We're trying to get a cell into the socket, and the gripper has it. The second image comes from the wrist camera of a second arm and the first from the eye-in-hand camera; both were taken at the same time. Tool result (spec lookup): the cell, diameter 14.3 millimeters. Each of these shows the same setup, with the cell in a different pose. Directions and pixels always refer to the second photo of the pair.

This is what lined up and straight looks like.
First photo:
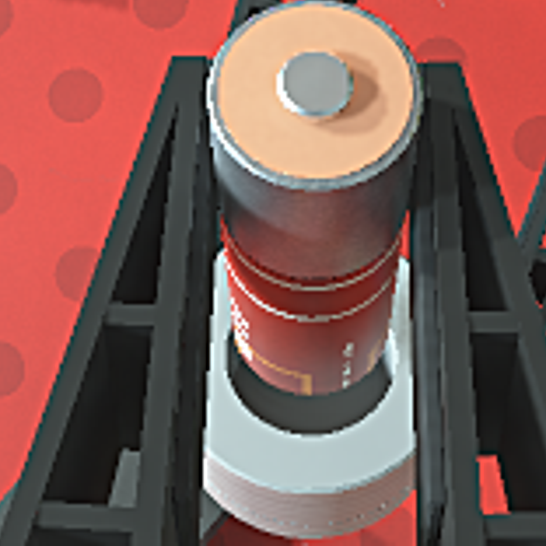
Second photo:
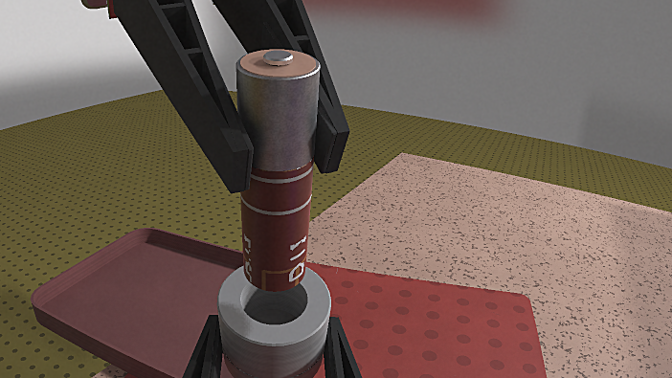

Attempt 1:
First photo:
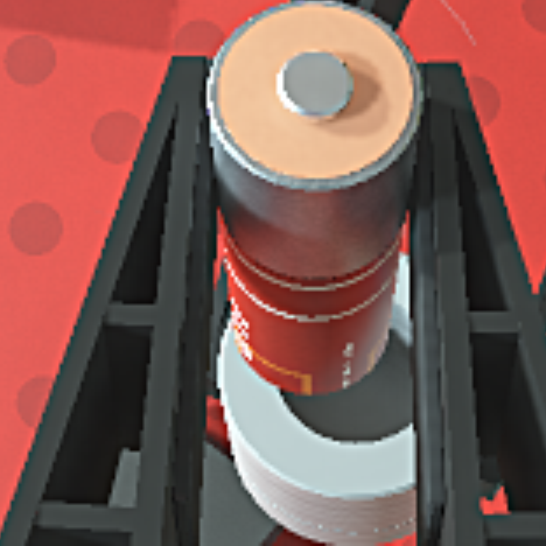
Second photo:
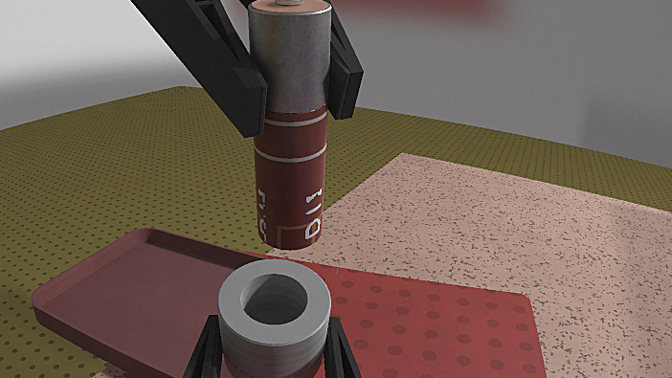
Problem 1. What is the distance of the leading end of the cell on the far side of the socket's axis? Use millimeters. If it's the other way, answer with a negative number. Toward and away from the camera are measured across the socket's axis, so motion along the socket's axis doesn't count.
3.6
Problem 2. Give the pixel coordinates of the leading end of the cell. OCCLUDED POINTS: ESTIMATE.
[289, 230]

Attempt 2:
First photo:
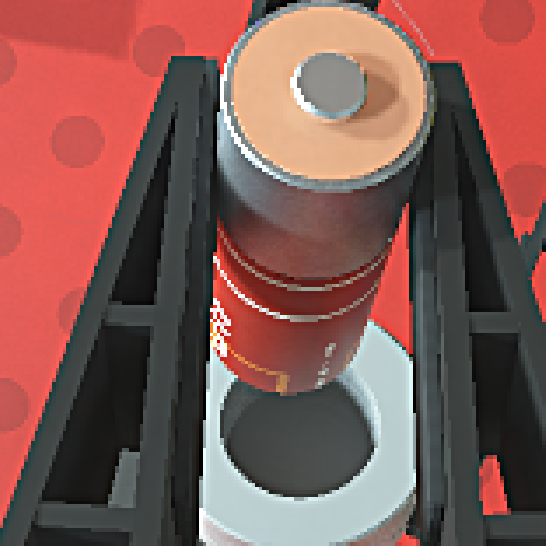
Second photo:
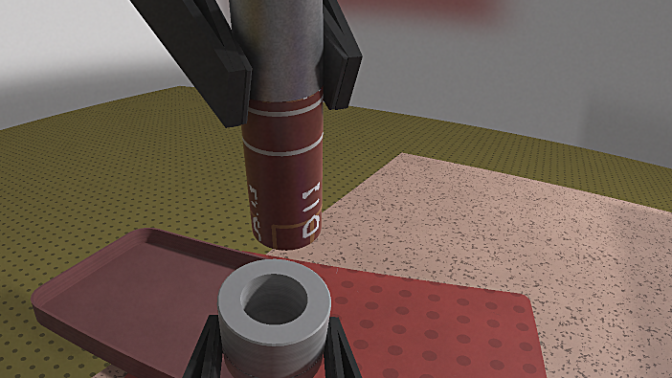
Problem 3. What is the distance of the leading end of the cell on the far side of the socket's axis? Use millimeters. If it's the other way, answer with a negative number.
-2.4
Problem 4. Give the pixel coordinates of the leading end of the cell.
[286, 227]

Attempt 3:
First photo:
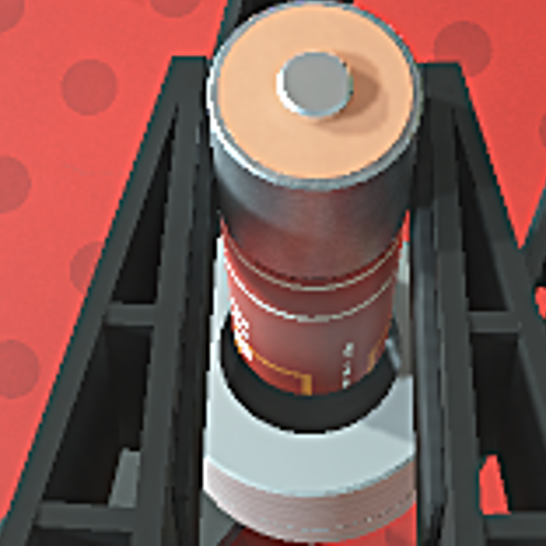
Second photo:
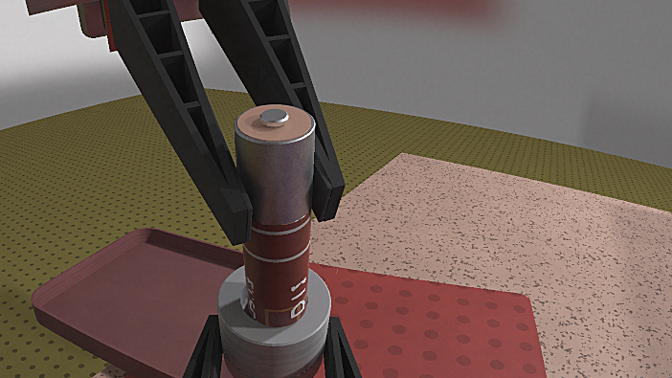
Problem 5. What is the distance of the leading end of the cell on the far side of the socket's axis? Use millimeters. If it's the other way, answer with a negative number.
-2.3
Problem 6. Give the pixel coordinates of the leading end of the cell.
[277, 304]

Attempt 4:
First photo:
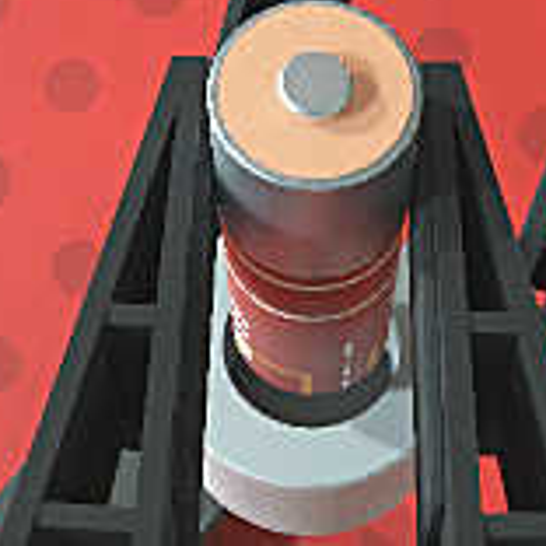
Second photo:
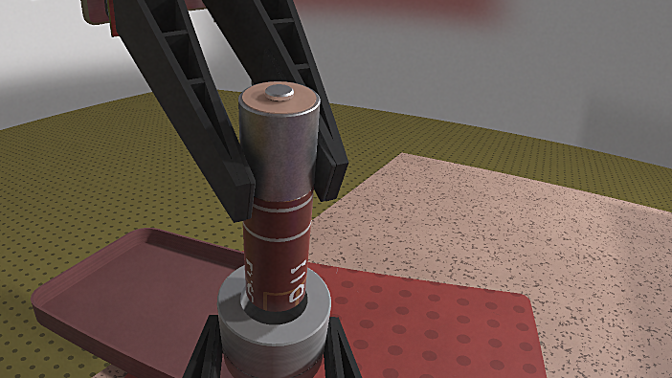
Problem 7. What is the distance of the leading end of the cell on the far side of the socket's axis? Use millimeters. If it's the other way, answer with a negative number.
-0.8
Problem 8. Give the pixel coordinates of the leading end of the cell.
[275, 289]

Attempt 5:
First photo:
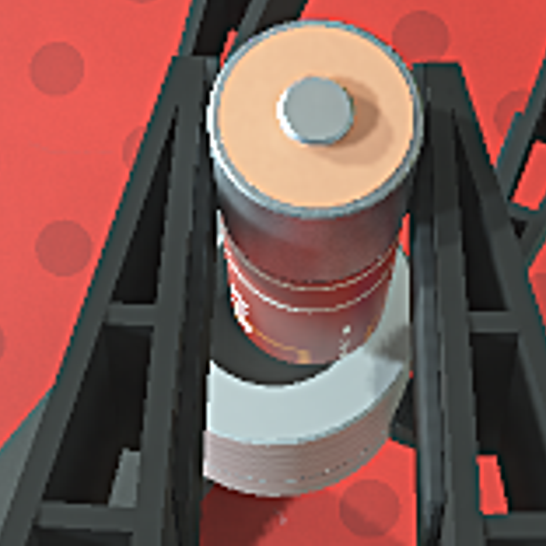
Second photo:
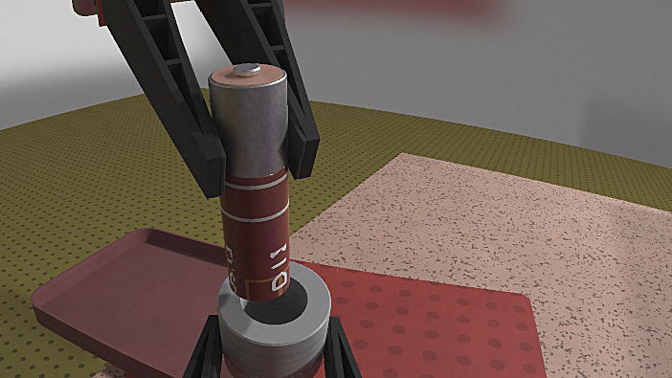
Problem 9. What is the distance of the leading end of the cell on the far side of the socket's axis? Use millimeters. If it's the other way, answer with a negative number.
-0.4
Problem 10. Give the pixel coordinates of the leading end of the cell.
[259, 281]
